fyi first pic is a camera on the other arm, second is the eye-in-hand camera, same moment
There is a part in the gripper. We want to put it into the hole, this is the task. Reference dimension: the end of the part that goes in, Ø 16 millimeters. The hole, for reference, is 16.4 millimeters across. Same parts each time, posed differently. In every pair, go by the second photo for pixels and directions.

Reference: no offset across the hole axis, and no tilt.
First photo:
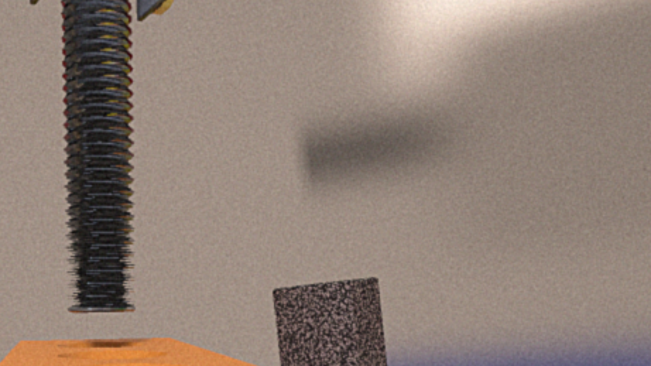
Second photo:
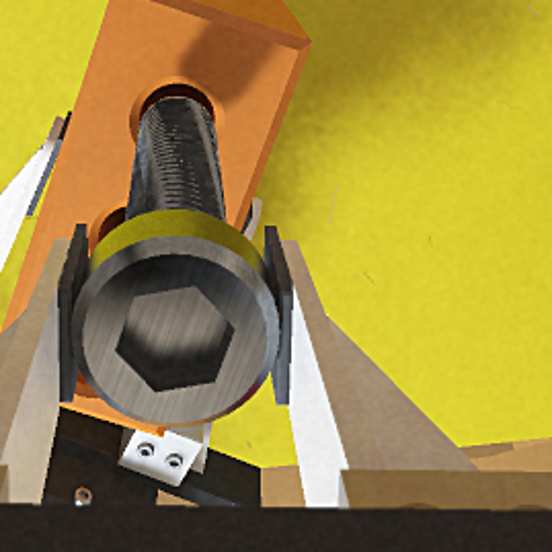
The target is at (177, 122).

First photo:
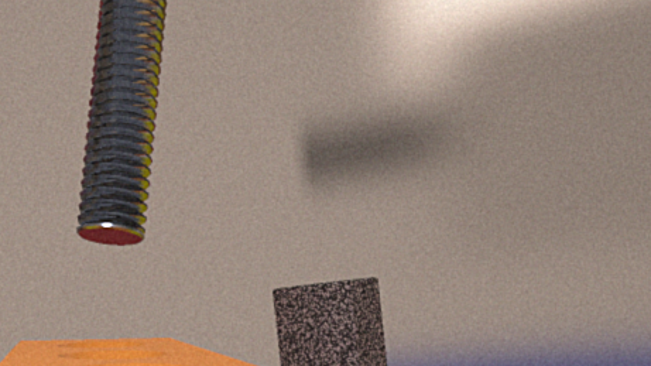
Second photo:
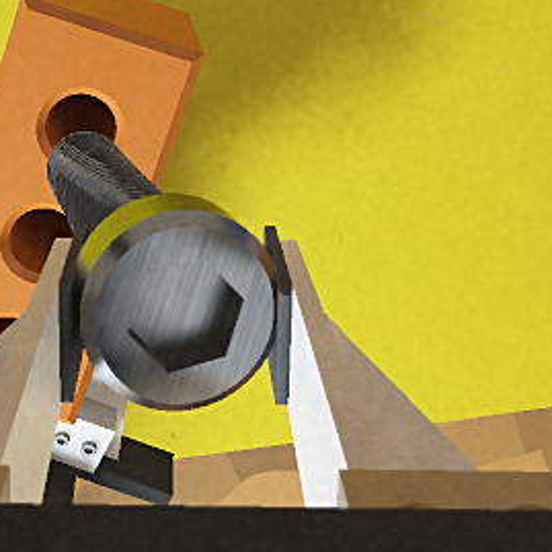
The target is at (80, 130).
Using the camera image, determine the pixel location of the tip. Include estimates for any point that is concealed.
(84, 167)

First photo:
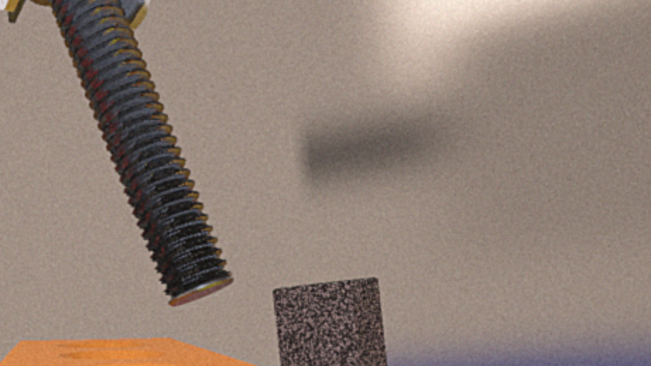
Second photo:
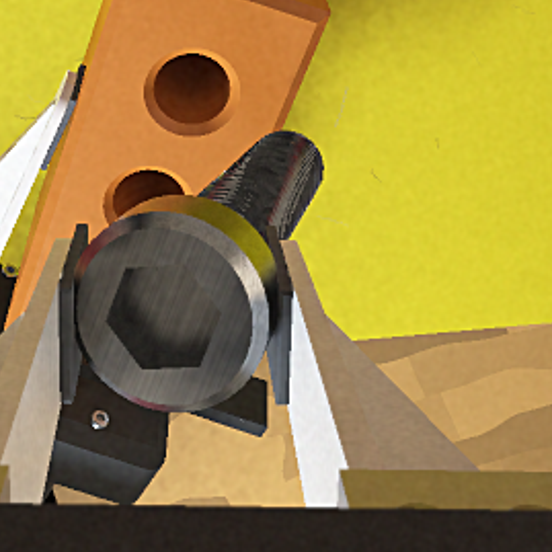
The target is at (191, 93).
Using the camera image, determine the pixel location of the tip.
(286, 166)

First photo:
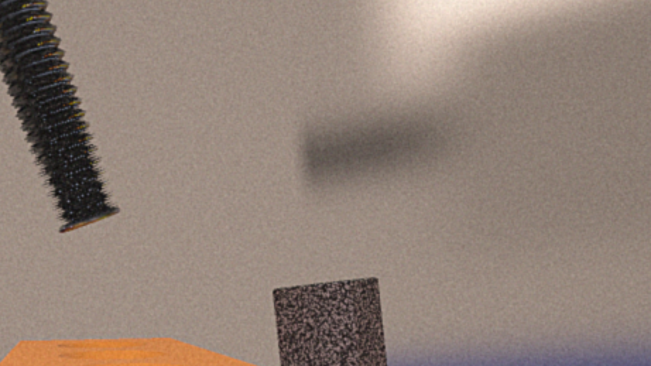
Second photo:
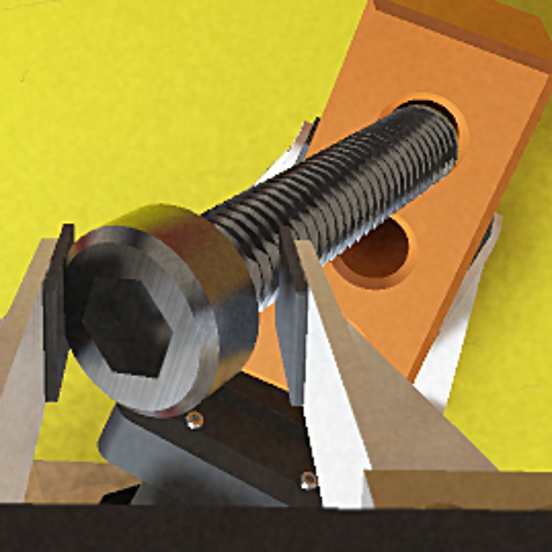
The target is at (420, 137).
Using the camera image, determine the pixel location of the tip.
(421, 143)
